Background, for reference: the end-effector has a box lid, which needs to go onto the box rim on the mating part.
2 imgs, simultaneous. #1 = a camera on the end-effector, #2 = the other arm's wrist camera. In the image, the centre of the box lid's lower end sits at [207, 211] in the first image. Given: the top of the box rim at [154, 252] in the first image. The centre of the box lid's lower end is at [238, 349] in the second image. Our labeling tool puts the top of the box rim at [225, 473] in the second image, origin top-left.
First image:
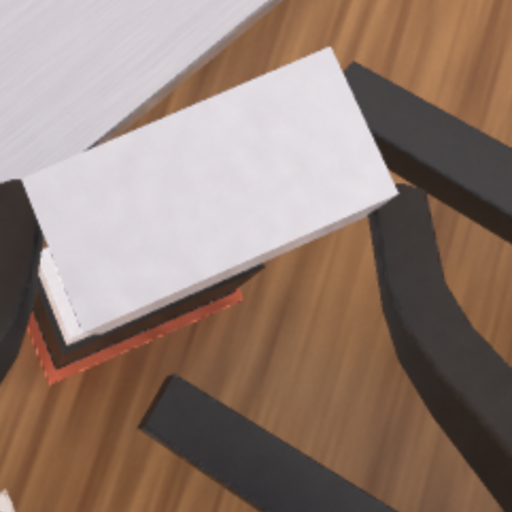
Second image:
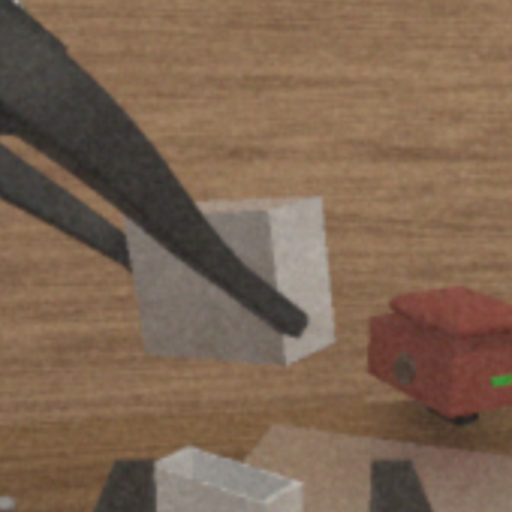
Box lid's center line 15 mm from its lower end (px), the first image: [208, 199]
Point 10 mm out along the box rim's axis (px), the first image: [161, 242]
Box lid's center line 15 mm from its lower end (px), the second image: [229, 279]
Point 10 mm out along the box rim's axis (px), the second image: [225, 432]
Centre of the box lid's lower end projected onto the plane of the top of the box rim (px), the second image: [238, 479]
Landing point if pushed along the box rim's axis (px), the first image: [180, 246]
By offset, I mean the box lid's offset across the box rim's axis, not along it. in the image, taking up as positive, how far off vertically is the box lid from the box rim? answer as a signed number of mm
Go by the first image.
+1.1 mm
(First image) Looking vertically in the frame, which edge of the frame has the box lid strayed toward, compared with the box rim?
The top edge
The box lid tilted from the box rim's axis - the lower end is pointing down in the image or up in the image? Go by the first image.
Up
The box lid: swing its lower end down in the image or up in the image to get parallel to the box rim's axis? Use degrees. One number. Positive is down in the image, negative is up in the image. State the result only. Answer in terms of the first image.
5
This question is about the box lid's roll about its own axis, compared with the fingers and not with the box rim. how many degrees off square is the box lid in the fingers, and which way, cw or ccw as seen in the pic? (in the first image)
24° ccw
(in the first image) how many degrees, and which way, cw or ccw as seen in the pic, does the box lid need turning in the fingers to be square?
24° cw
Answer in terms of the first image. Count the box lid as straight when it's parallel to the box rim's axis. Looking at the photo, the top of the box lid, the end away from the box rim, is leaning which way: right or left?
left
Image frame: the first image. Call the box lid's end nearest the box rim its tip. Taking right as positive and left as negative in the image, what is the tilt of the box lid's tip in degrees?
7°
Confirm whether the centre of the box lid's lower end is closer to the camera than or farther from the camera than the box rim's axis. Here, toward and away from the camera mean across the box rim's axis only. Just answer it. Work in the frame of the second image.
Closer
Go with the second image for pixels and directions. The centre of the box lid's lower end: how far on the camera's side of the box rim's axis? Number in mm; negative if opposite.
2.9
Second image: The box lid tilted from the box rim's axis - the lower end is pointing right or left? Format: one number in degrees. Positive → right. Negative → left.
8
